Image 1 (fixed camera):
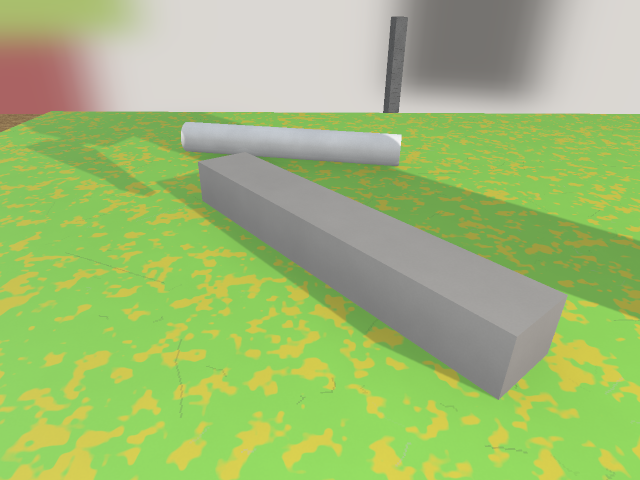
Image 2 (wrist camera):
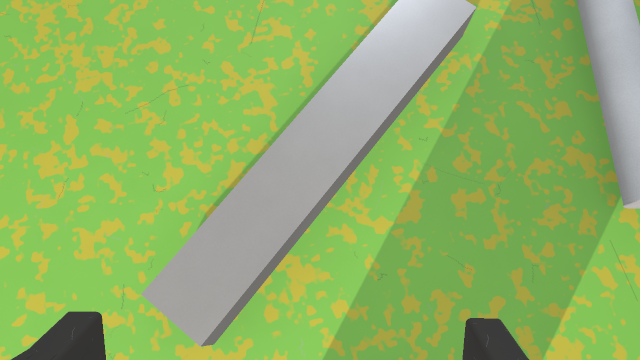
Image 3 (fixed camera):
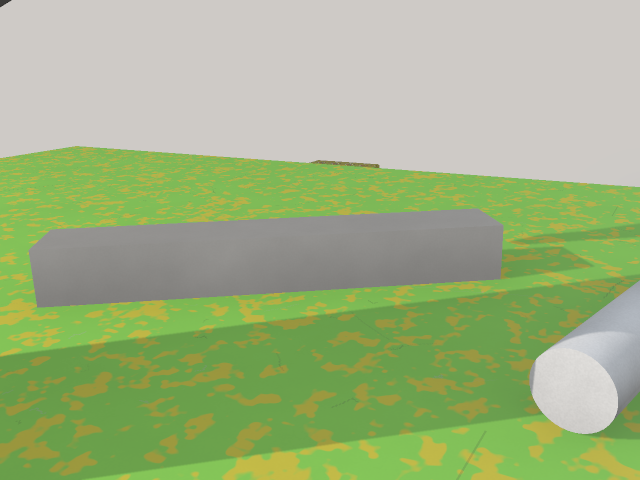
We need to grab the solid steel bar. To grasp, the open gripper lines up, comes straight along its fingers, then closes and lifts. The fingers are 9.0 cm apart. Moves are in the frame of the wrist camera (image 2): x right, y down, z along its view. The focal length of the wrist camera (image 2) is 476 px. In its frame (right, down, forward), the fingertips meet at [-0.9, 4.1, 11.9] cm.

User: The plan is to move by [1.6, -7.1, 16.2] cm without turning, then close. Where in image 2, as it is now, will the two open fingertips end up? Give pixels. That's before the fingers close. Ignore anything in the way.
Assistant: [256, 127] and [408, 129]

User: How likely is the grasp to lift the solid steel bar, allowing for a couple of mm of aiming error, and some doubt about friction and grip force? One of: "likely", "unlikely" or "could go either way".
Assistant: unlikely
